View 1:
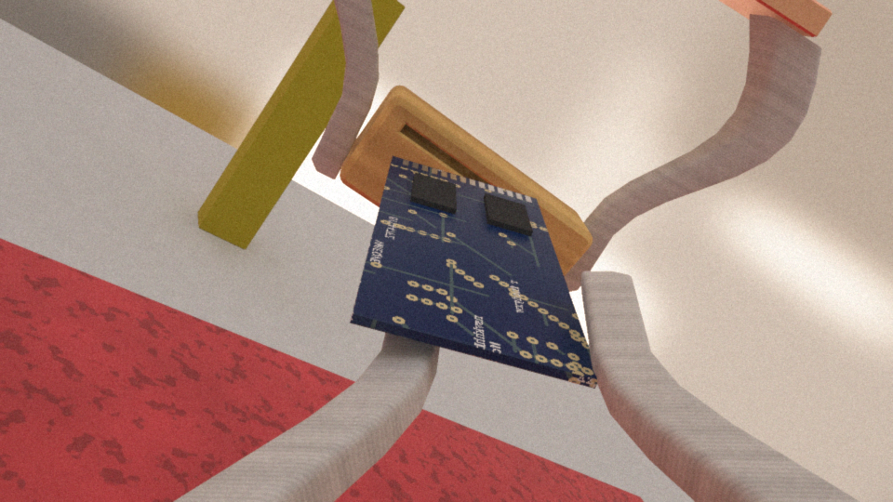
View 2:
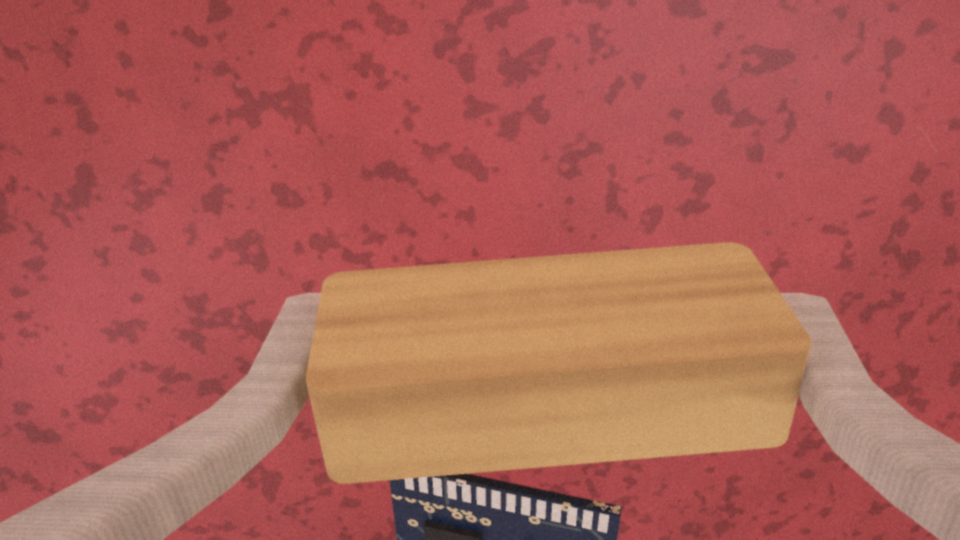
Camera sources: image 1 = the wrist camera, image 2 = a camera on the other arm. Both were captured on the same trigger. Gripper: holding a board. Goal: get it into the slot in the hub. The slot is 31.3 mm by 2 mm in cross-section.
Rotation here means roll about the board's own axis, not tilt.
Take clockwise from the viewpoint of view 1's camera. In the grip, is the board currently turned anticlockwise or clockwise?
Clockwise

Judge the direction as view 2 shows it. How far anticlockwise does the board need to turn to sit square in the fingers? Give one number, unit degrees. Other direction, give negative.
-20

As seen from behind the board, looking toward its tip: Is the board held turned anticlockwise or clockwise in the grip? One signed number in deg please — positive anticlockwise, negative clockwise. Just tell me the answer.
-20
